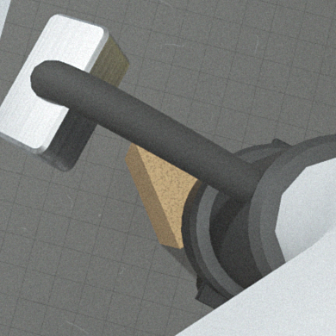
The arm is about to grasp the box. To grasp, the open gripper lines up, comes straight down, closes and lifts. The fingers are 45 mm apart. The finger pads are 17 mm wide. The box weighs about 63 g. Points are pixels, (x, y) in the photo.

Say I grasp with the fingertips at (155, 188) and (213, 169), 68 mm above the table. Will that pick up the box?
No.
